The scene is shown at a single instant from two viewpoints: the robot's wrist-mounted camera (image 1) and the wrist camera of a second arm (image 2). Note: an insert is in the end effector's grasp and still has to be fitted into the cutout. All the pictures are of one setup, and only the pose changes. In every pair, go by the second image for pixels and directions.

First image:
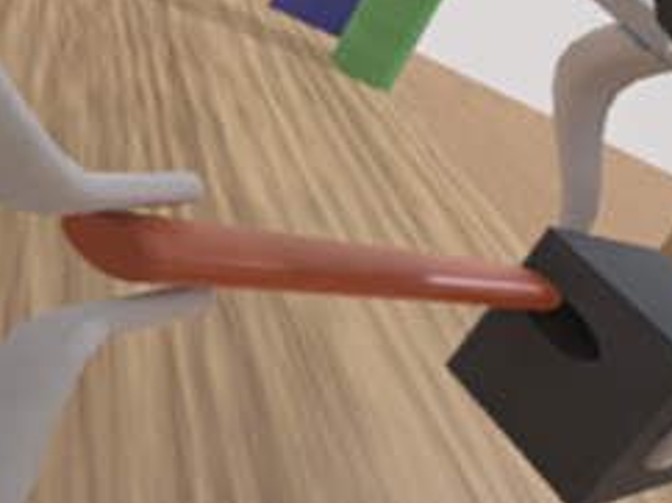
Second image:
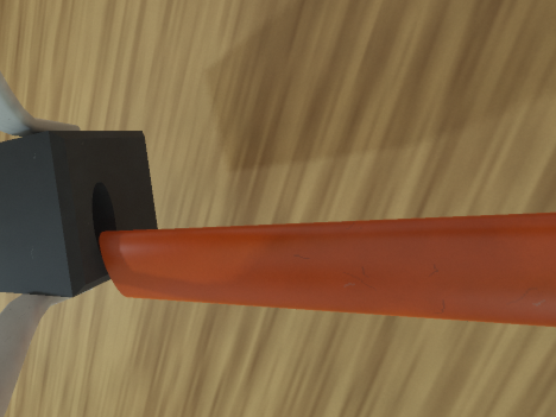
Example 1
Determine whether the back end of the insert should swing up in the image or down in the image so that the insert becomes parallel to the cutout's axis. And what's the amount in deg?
0°
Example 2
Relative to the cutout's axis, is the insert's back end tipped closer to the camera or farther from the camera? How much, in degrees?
0°
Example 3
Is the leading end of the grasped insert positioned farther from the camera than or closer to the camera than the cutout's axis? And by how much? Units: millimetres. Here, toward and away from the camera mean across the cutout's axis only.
2.4 mm farther
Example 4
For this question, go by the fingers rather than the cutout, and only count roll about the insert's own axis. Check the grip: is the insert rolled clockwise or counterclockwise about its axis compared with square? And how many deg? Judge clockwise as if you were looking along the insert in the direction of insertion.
22° clockwise
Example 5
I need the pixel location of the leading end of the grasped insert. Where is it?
(114, 265)
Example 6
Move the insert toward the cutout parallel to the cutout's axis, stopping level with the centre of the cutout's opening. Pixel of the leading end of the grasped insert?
(111, 265)
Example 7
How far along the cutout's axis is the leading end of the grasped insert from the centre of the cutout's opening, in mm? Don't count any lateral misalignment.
0.8 mm

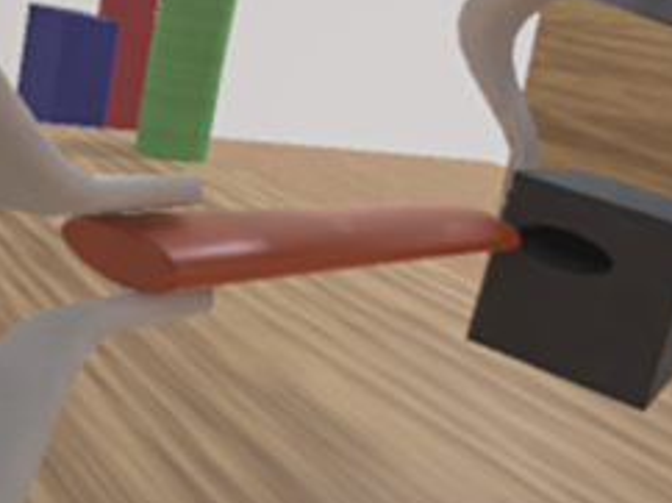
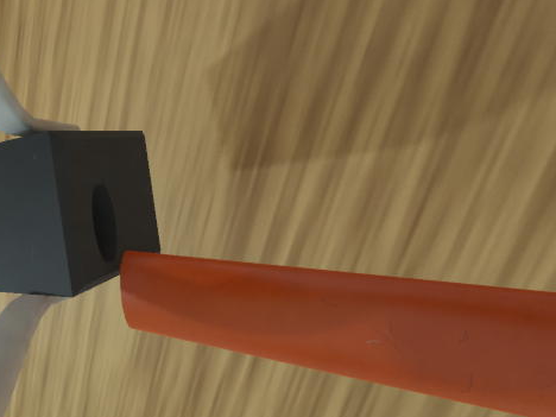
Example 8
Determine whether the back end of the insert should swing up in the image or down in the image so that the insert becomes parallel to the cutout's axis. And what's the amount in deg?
5° up
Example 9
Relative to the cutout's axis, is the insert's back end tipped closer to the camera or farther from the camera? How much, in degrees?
1° farther
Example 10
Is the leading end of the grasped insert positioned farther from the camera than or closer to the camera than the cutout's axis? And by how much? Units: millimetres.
4.5 mm farther
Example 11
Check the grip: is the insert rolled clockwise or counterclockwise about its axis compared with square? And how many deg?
24° clockwise
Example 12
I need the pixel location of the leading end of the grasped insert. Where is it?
(127, 289)
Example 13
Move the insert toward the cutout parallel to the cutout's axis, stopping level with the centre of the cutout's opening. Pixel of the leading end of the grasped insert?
(115, 288)
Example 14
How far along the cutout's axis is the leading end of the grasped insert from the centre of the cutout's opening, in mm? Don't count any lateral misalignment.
3.3 mm

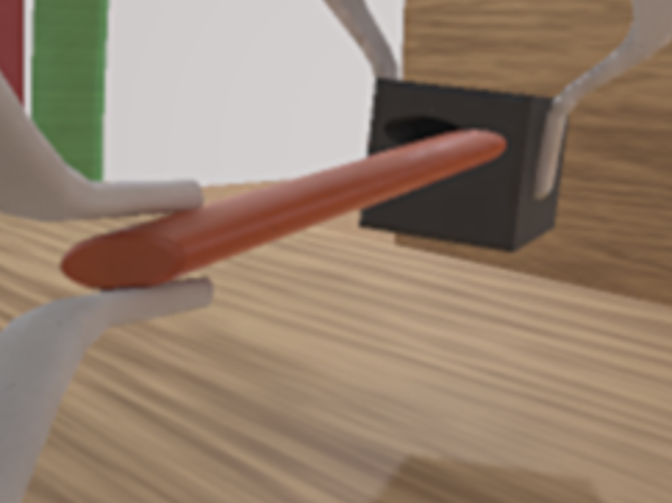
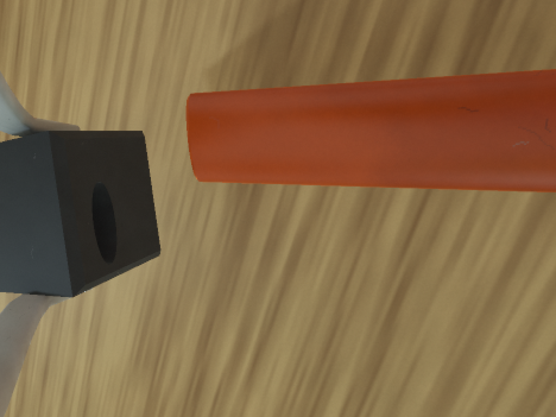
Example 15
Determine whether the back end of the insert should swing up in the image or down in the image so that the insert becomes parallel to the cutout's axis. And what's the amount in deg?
8° up
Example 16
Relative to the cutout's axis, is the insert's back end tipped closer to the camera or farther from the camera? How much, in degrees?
8° farther
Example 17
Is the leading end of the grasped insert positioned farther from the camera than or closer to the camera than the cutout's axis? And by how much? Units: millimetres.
0.0 mm
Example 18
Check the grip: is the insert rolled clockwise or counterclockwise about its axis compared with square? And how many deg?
1° clockwise
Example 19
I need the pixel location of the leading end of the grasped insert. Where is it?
(192, 139)
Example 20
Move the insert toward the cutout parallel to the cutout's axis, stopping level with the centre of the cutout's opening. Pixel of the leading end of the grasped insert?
(97, 155)
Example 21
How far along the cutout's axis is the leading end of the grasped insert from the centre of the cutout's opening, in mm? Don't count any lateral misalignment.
25.0 mm

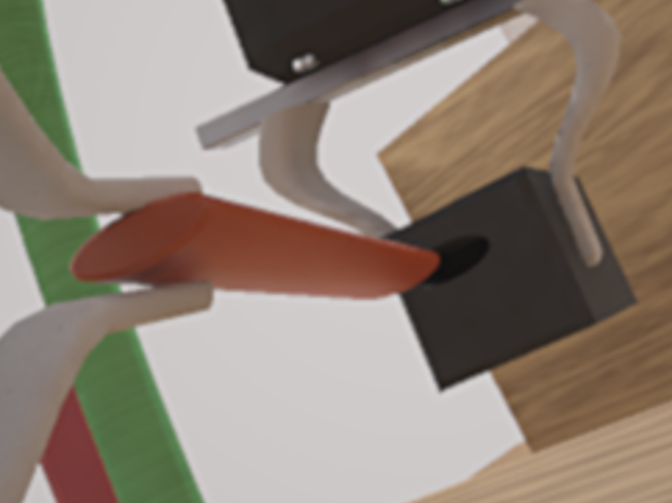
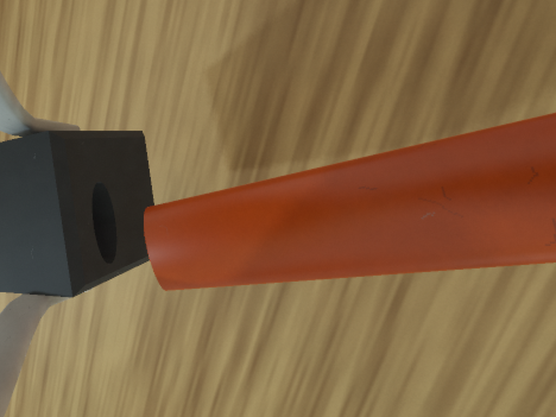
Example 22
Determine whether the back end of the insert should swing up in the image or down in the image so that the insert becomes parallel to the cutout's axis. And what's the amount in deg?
6° down
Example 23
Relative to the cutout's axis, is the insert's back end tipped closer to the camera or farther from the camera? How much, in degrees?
4° closer
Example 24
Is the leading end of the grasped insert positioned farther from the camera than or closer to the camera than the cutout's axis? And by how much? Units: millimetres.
1.0 mm farther
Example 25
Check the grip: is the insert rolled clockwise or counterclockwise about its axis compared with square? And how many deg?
17° counterclockwise
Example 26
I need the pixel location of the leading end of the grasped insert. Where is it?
(154, 248)
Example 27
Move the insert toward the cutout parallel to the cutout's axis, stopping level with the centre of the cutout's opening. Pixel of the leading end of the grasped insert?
(108, 249)
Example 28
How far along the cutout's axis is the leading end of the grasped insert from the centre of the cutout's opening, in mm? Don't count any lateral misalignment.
12.9 mm
